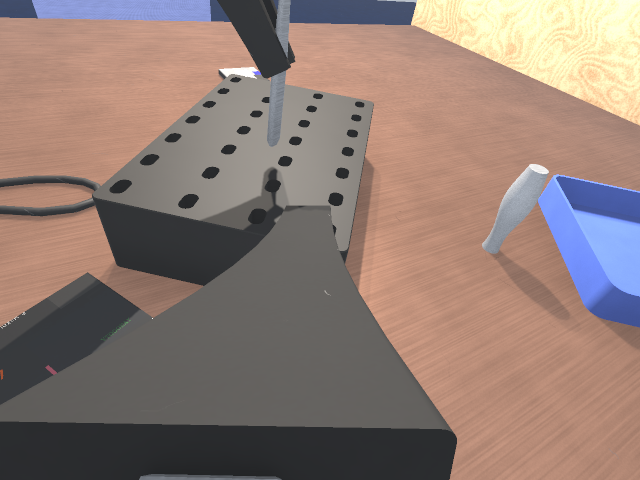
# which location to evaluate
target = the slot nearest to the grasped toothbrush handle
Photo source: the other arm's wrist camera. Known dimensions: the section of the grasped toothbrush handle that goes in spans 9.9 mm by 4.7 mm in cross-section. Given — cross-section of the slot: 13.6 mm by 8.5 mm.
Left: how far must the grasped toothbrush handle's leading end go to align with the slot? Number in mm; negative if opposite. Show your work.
Leading end at (273, 144), slot at (285, 161)
Gap along the axis ≈ 12.0 mm
Pushed straight in, it lands at (272, 161)
Its miss has a component of 13.0 px left
Scale that way ≈ 1.53 px/mm
Offset = 13.0 / 1.53 = 8.5 mm
Answer: -8.5
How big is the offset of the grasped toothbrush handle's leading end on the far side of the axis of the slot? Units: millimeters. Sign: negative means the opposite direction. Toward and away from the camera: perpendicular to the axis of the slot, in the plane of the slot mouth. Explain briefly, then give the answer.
Leading end at (273, 144), slot at (285, 161)
Gap along the axis ≈ 12.0 mm
Pushed straight in, it lands at (272, 161)
Its miss has a component of 1.3 px to the near side
Scale that way ≈ 0.79 px/mm
Offset = 1.3 / 0.79 = 1.6 mm
Answer: -1.6
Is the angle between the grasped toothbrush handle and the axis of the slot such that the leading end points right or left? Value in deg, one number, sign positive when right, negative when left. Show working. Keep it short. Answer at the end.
Leading end at (273, 144)
50 mm back along its center line: (279, 62)
If it were straight, that would be at (276, 60)
The difference has a component of 2.9 px right
At about 1.87 px/mm, that's 2.9 / 1.87 = 1.6 mm
Its top leans asin(1.6 / 50) = 2° that way, so its leading end points left
Answer: -2
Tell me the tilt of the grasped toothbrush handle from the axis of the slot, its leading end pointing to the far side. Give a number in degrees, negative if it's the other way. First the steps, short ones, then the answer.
Leading end at (273, 144)
50 mm back along its center line: (279, 62)
If it were straight, that would be at (276, 60)
The difference has a component of 0.7 px to the near side
At about 0.6 px/mm, that's 0.7 / 0.6 = 1.2 mm
Its top leans asin(1.2 / 50) = 1° that way, so its leading end points to the far side
Answer: 1
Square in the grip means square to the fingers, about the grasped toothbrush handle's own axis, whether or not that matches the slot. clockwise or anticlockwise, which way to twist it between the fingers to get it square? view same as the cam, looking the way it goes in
anticlockwise
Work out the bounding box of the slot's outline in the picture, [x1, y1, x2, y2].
[277, 156, 292, 166]
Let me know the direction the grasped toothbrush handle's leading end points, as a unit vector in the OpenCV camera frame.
[-0.16, 0.71, 0.68]
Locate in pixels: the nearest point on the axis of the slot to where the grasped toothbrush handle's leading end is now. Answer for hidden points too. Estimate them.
(286, 144)
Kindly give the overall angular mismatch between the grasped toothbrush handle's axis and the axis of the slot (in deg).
2°
